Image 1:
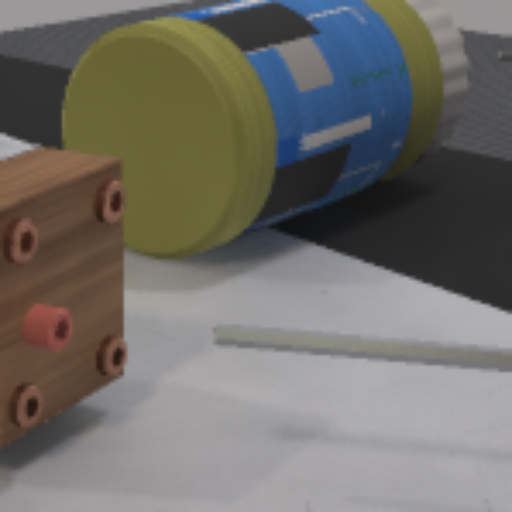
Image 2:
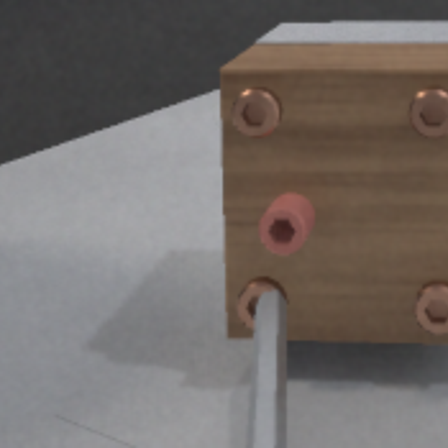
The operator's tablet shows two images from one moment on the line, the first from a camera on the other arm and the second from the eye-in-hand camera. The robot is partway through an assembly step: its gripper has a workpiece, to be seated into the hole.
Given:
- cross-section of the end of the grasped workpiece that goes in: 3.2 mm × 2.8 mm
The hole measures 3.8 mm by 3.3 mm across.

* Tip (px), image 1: (216,334)
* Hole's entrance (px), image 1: (62,330)
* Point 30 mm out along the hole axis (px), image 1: (243,368)
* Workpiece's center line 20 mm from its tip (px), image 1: (357,346)
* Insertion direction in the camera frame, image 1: [-0.82, -0.20, 0.54]
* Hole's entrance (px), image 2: (281,231)
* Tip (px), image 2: (271,303)
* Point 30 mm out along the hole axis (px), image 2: (194,357)
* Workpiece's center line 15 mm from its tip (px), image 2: (268,382)
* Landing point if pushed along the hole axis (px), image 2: (323,218)
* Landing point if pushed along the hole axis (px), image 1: (82,307)
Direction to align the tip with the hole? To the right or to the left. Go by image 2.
Left
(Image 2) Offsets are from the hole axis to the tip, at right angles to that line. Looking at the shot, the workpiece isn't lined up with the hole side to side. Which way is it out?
Right
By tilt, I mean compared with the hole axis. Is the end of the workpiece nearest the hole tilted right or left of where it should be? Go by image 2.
left
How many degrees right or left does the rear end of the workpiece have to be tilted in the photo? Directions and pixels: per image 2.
16.1° left.
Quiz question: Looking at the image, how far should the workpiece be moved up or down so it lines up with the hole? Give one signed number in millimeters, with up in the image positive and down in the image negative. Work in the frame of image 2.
-2.0 mm
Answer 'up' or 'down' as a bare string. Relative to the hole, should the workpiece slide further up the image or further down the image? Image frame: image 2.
down
